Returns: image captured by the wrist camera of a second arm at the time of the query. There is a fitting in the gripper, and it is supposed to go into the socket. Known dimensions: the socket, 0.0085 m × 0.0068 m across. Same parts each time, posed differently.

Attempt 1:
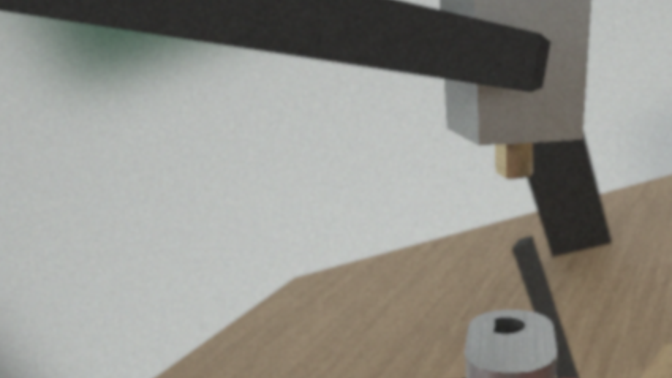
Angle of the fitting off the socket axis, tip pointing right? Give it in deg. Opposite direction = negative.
0

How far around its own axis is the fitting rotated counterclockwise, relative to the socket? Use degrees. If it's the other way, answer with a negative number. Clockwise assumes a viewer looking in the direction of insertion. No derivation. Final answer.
+20

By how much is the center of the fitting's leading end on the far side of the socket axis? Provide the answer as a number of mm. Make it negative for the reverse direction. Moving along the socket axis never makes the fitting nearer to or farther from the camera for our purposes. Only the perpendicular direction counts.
+9.7

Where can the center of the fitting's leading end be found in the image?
(511, 175)

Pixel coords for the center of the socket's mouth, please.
(505, 325)

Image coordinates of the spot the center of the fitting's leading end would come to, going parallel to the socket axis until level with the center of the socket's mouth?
(511, 306)

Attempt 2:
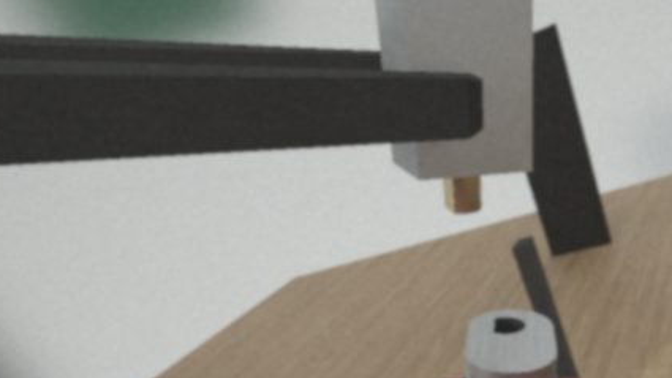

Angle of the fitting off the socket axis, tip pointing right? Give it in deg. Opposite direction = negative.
+1

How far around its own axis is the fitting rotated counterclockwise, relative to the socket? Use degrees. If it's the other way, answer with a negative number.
+21

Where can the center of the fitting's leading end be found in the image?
(461, 209)

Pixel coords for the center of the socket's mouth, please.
(505, 325)

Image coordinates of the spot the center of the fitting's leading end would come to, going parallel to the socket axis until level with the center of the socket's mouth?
(466, 325)

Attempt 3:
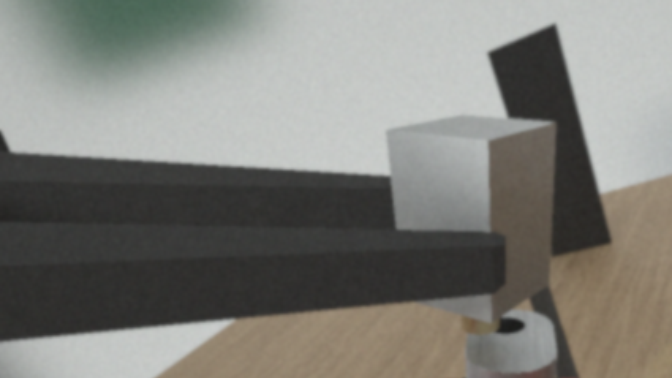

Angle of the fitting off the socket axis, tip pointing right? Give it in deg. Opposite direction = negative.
0

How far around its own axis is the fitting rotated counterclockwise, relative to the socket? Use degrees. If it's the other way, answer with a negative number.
-32

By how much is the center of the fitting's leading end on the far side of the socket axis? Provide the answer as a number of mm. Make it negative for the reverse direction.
-4.7

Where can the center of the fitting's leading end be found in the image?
(480, 326)

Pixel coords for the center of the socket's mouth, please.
(505, 325)

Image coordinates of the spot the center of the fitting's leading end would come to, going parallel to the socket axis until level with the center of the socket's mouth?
(480, 335)

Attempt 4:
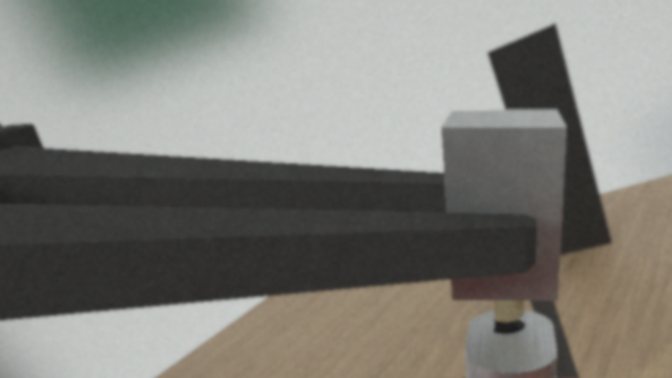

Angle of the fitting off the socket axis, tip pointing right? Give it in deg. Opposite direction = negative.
0

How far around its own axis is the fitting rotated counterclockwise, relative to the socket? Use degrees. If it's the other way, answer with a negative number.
0

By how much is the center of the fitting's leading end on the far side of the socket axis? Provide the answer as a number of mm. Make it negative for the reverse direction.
0.0

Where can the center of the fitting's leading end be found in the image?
(505, 313)

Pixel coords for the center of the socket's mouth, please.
(505, 325)

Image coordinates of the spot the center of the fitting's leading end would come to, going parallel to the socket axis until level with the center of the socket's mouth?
(505, 325)

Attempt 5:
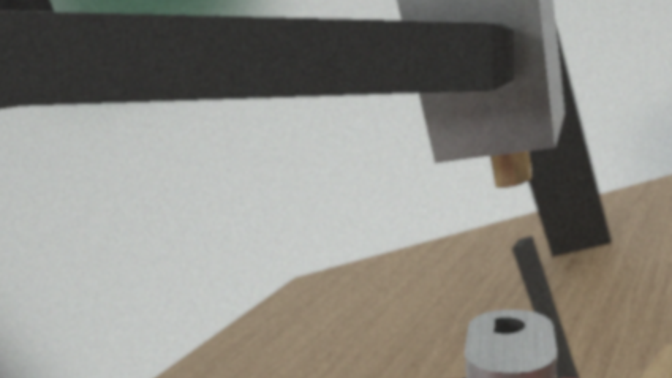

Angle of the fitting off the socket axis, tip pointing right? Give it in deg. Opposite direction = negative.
+9

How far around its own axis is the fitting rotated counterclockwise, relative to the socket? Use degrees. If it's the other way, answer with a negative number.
-8

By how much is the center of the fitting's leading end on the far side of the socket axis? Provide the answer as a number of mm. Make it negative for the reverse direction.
-1.0

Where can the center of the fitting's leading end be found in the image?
(510, 180)

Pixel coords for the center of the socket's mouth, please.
(505, 325)

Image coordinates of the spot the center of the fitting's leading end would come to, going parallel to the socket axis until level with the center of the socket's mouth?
(510, 327)

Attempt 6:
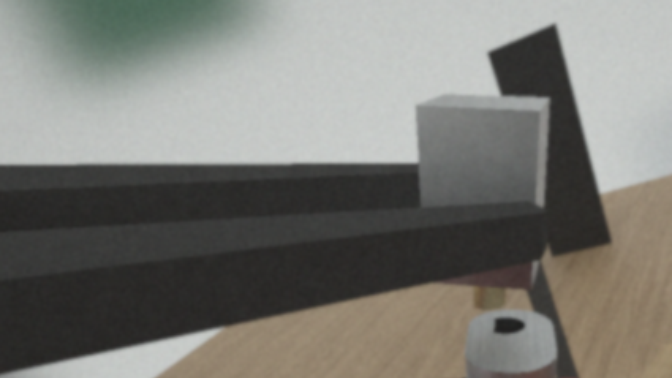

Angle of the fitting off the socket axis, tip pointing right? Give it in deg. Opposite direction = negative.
-2

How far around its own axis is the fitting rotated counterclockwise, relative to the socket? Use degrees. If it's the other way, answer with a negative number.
-7

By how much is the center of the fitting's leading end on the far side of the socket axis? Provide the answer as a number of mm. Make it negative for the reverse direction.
+0.2

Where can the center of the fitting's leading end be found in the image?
(487, 302)

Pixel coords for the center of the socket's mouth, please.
(505, 325)

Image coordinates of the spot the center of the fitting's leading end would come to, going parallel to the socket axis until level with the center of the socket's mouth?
(487, 325)
